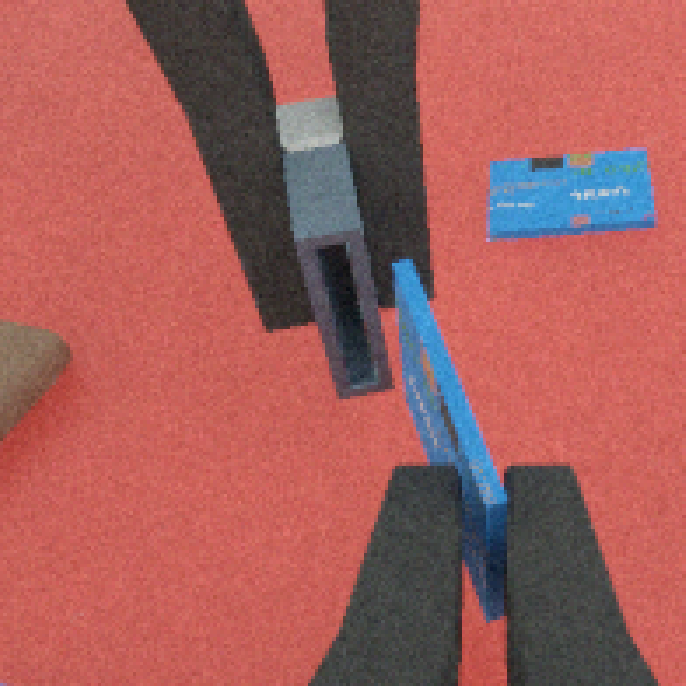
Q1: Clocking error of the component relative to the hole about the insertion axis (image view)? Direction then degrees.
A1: CW 3 deg
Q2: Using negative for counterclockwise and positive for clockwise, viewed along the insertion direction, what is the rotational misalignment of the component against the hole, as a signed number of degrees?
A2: +3°
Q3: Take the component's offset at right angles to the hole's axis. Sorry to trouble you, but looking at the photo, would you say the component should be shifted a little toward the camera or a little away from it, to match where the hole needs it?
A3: toward
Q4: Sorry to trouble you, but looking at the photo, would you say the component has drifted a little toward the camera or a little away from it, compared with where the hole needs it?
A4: away
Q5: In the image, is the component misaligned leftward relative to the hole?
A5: No
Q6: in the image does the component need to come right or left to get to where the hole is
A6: left
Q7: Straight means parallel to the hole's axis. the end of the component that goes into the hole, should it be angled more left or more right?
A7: right
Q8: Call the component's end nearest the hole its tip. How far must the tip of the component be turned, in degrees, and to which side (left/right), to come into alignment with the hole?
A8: 7 degrees, right
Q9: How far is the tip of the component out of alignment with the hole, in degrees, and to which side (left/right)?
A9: 7 degrees, left
